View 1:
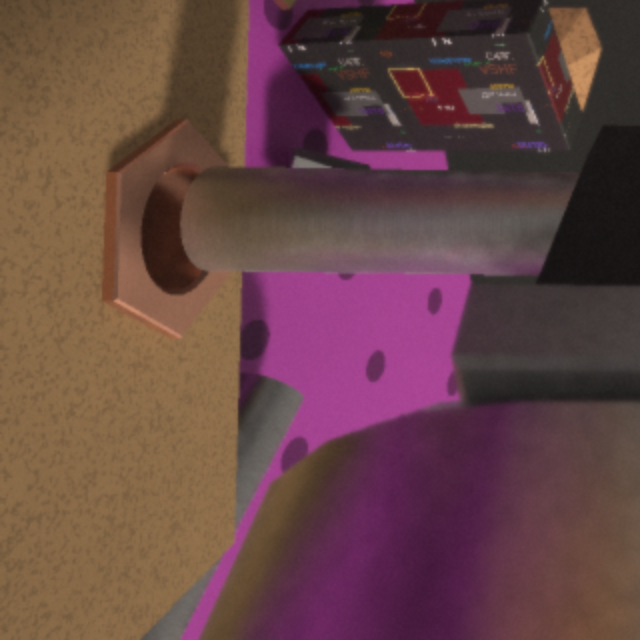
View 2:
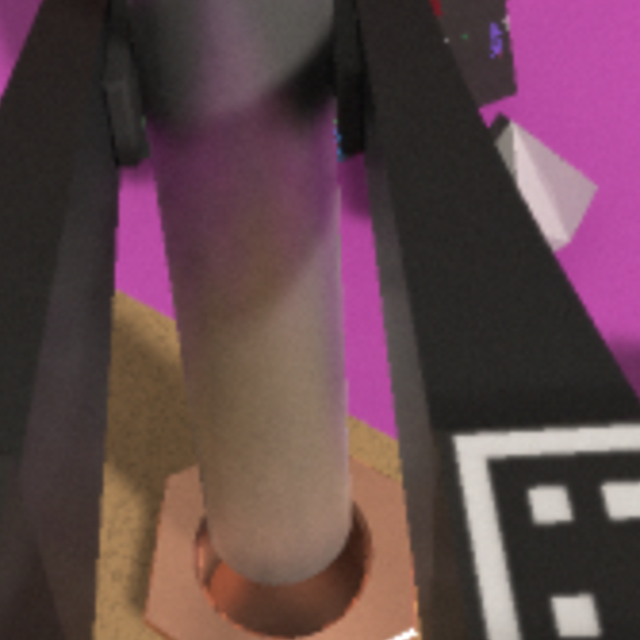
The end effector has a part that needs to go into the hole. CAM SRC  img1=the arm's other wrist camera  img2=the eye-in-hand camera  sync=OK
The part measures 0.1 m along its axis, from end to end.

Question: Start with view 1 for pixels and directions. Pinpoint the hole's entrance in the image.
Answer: [185, 228]
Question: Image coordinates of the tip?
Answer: [214, 218]
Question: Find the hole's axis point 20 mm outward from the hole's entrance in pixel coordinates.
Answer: [295, 228]
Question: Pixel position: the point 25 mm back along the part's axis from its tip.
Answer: [347, 220]
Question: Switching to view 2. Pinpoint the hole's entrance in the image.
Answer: [282, 549]
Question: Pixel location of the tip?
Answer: [278, 513]
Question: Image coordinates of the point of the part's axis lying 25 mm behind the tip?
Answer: [267, 399]
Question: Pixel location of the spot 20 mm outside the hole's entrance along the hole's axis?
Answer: [276, 457]
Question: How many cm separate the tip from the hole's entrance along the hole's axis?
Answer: 0.41 cm
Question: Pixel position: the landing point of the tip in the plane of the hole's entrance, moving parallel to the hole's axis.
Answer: [279, 531]
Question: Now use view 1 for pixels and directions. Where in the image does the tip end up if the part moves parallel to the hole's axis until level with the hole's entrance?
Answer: [192, 218]
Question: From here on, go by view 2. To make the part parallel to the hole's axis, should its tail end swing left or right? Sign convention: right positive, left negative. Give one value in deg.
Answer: 1
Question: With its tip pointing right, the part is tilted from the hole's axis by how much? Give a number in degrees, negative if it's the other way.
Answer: 1
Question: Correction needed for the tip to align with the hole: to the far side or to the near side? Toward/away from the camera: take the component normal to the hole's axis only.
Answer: Near side
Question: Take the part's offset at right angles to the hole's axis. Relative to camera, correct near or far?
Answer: Near
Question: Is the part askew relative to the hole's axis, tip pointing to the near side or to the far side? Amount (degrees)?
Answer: Far side, 2°
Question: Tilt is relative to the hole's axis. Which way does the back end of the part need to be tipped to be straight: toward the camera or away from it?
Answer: The back end needs to be tipped away from the camera.
